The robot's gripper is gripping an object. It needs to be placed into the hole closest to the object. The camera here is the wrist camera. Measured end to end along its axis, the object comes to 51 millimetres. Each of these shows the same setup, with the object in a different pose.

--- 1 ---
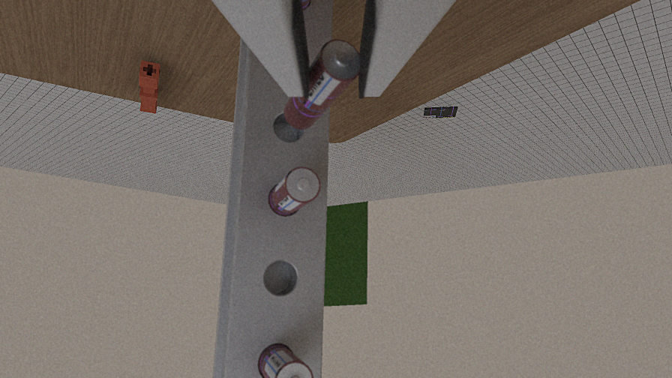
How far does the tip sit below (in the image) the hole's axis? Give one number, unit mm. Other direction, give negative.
2.3
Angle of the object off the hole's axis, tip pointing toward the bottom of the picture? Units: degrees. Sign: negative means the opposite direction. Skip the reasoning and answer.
-1
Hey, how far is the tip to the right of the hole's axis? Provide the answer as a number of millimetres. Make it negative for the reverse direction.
-0.2
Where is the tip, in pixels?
[300, 113]

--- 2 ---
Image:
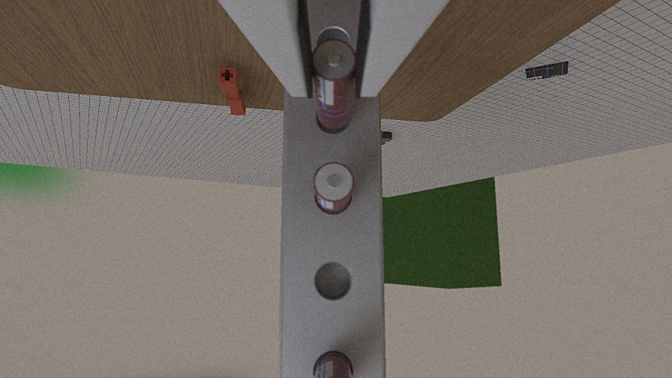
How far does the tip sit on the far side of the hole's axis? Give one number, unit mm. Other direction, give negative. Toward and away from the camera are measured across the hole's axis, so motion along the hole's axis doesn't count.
0.0
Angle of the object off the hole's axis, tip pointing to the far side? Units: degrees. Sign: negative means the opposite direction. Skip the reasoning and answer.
0
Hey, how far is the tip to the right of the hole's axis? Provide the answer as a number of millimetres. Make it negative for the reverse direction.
0.3
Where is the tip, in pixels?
[333, 113]

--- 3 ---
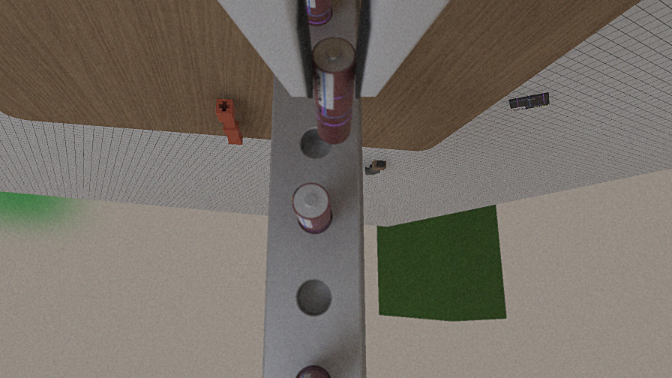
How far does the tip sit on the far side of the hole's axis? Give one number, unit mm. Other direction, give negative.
-1.8
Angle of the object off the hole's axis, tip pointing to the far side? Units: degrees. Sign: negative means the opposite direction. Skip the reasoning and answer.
-7
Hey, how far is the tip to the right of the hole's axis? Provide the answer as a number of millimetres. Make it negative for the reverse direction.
8.6
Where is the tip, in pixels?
[334, 129]

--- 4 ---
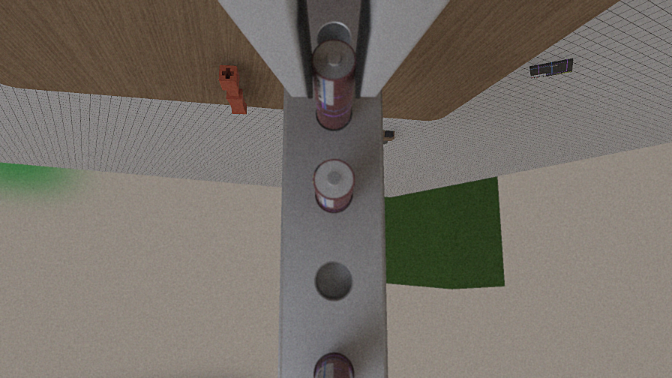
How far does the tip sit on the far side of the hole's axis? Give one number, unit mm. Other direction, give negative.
-0.1
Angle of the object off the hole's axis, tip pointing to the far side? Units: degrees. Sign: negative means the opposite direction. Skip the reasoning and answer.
0
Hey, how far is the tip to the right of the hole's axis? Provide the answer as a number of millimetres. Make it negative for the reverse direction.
-0.1
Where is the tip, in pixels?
[333, 113]

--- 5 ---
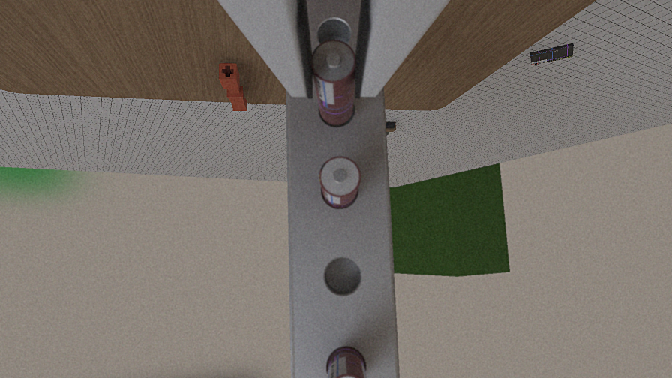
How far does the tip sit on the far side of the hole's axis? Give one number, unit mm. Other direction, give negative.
-0.1
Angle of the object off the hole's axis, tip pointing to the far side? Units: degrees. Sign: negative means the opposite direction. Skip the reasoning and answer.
2
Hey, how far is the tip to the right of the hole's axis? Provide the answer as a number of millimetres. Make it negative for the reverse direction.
-0.2
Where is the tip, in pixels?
[336, 109]
